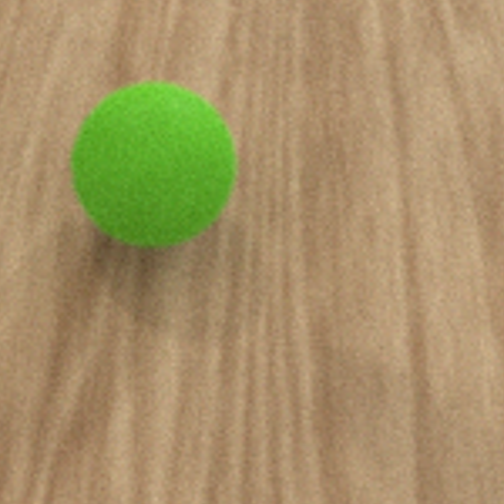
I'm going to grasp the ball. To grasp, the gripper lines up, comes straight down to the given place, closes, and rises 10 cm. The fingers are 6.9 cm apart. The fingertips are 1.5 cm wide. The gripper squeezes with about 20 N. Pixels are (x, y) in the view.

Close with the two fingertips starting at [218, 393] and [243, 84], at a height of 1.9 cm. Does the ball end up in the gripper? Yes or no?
No
